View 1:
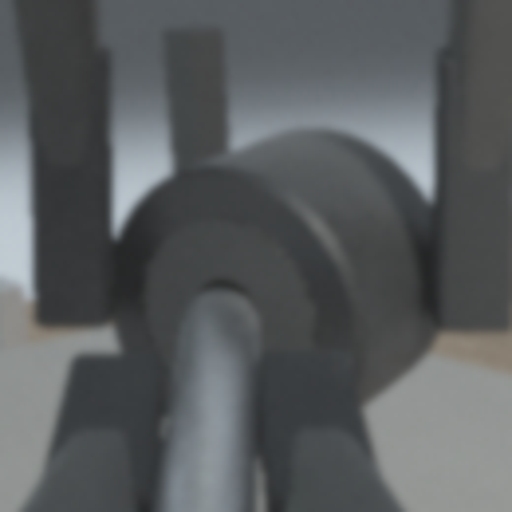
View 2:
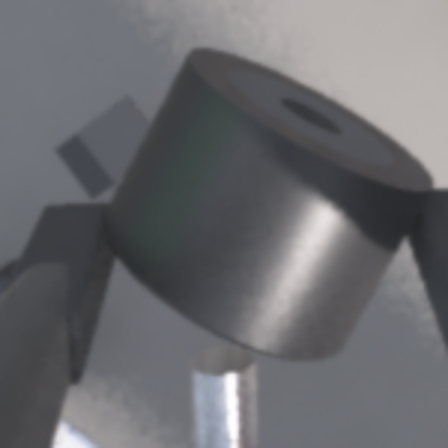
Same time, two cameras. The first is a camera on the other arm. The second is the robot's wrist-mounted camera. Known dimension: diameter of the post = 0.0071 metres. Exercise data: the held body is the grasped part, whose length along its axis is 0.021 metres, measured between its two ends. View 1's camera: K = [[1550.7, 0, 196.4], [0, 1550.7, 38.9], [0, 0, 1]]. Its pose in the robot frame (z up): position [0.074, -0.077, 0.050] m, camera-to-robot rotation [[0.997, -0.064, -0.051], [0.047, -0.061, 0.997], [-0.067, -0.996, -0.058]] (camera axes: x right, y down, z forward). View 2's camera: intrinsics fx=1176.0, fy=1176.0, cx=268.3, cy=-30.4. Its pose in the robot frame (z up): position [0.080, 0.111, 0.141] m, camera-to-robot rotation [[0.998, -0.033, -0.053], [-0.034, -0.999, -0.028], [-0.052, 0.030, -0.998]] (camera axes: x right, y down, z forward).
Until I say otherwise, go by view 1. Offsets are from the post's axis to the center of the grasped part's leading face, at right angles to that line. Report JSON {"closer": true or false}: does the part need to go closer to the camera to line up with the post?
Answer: {"closer": true}

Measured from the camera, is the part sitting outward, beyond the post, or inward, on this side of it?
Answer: Outward

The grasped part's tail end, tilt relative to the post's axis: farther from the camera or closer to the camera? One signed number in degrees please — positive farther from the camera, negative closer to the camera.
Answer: -4

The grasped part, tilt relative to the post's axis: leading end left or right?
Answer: Left

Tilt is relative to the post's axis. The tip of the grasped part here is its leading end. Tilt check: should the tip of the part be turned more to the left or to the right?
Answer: right

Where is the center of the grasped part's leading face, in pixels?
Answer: [226, 316]

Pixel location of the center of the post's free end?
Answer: [220, 326]

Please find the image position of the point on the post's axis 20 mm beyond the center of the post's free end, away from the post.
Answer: [225, 264]

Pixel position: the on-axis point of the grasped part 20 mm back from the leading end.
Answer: [321, 262]

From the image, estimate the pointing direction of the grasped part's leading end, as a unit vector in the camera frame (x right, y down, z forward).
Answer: [-0.53, 0.14, -0.83]

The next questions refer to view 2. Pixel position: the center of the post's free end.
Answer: [222, 360]

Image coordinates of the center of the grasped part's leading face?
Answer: [222, 280]

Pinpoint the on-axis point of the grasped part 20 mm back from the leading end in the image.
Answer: [308, 122]

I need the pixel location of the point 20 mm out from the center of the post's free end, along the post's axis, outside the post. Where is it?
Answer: [214, 181]

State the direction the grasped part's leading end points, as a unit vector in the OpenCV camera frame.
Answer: [-0.46, 0.88, 0.11]

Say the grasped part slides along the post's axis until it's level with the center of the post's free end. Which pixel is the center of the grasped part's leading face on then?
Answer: [225, 353]

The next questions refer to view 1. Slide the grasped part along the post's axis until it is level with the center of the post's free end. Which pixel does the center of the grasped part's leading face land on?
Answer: [224, 345]
